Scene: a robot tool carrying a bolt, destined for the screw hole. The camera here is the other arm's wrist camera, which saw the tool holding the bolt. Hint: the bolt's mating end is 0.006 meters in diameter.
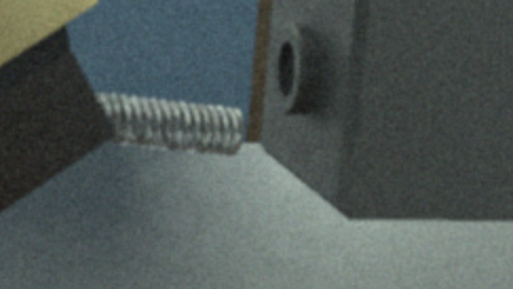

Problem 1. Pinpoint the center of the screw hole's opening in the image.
(286, 68)

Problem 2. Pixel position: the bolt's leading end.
(234, 132)

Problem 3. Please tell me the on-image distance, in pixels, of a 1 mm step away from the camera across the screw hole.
2.6

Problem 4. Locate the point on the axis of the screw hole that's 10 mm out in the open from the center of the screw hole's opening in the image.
(206, 66)

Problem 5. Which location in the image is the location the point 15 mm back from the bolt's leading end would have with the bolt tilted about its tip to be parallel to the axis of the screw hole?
(113, 130)

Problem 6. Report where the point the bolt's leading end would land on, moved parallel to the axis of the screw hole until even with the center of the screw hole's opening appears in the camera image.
(277, 133)

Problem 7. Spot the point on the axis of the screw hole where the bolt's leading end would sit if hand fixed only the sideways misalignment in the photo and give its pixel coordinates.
(243, 67)

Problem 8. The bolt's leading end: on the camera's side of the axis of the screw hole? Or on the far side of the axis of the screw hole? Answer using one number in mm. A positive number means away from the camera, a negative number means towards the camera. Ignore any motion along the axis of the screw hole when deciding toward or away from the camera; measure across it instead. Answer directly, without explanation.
2.8

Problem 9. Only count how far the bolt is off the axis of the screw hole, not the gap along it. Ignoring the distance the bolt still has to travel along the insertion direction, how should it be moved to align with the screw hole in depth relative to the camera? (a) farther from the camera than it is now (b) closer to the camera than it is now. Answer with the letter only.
b

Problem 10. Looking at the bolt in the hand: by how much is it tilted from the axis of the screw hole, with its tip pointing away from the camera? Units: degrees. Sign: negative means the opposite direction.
10

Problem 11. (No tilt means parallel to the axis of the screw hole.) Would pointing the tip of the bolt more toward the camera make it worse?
No

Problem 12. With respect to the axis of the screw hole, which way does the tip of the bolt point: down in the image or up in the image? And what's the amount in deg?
Down, 5°

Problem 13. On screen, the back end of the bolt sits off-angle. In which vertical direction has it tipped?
Up
